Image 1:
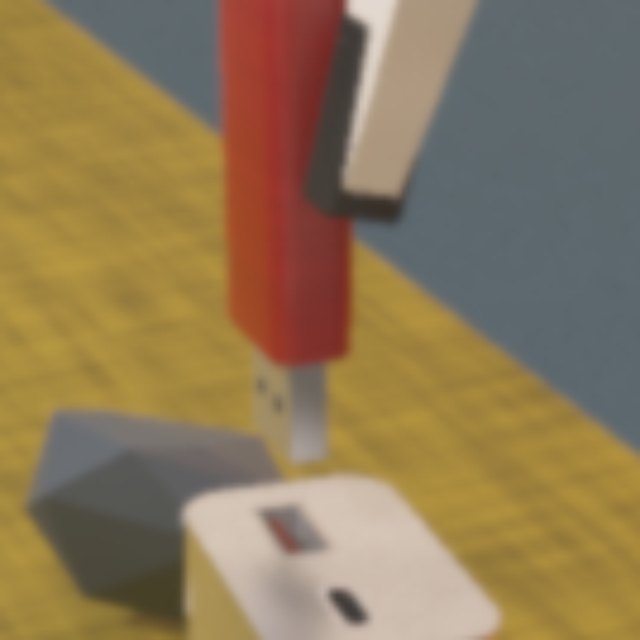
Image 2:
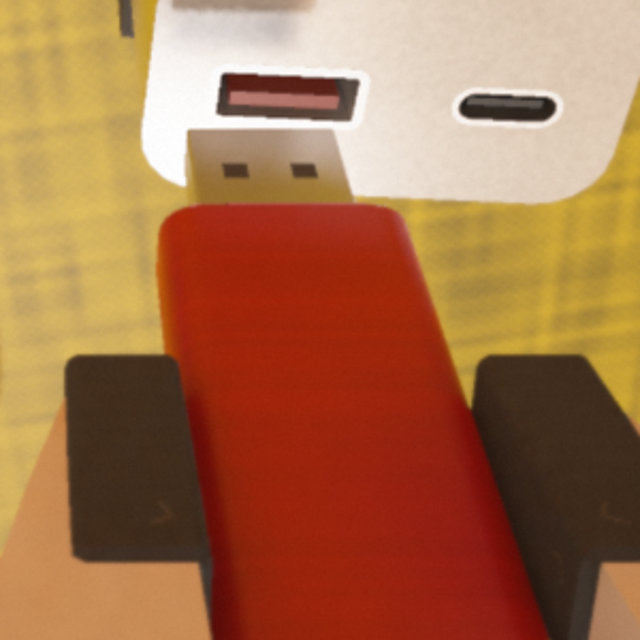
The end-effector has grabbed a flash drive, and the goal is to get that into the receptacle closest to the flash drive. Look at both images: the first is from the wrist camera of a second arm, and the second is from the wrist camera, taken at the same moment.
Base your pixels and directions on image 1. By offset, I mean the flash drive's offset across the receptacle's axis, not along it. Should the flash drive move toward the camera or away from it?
toward
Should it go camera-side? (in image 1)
Yes.
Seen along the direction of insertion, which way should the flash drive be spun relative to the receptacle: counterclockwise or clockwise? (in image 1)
It should be spun clockwise.
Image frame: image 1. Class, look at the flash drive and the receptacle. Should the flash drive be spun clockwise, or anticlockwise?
clockwise
